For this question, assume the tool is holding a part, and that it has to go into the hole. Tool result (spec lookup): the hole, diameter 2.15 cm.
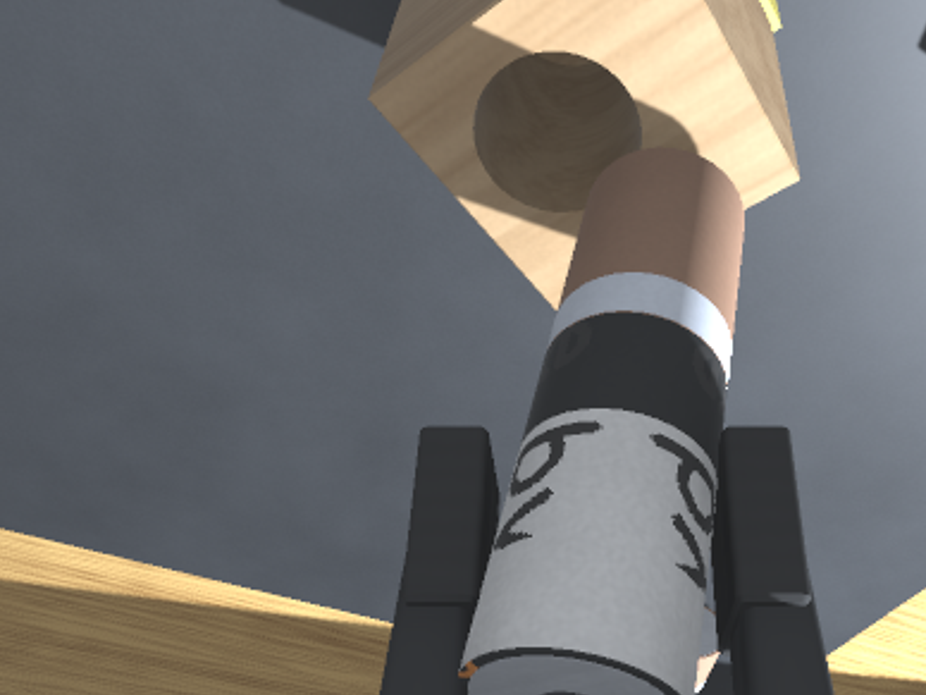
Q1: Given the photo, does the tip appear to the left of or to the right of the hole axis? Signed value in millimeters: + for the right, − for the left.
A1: 14.2
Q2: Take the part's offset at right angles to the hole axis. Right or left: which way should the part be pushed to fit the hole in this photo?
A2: It should be pushed to the left.
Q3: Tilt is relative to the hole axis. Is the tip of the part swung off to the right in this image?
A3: Yes.
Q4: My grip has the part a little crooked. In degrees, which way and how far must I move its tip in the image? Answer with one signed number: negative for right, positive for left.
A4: 8°
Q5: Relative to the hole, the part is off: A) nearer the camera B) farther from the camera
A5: B
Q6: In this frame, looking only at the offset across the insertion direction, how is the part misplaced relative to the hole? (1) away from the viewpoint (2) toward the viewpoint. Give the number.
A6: 1
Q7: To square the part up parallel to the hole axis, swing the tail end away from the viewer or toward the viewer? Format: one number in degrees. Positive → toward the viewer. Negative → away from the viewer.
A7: 2
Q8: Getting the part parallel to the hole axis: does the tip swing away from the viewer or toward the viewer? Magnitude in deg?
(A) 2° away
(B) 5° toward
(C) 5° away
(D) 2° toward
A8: A
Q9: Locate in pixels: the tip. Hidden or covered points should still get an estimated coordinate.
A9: (664, 219)
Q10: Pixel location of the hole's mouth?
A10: (557, 137)
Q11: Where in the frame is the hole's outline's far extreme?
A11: (559, 212)
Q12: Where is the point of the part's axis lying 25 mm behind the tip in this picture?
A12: (639, 351)
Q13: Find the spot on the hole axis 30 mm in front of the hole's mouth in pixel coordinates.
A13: (542, 290)
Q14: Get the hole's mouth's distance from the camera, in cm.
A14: 12.4 cm
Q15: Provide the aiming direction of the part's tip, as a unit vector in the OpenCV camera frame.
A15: [0.16, -0.82, 0.56]
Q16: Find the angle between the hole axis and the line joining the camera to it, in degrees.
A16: 30
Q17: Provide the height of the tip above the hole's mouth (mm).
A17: 4.4
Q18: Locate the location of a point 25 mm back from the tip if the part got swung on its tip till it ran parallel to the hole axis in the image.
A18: (668, 349)
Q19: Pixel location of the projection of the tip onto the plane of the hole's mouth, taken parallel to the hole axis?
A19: (664, 200)
